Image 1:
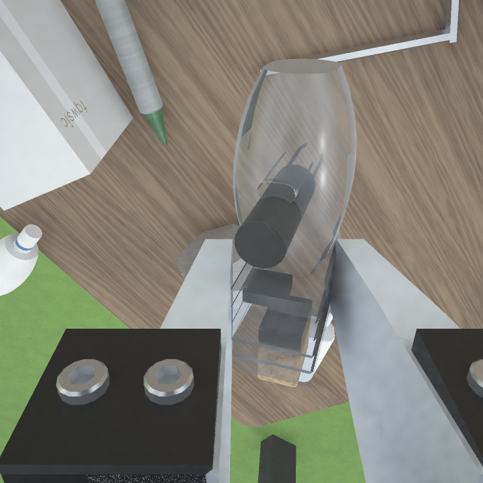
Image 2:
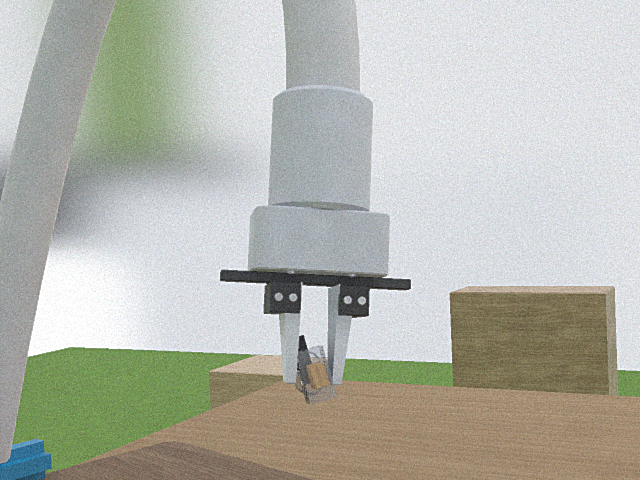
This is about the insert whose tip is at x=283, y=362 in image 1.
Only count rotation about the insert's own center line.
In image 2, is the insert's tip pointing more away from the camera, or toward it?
toward
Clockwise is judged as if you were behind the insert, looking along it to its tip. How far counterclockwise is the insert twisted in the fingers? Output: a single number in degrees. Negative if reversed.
-18
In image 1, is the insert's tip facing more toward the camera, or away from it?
away
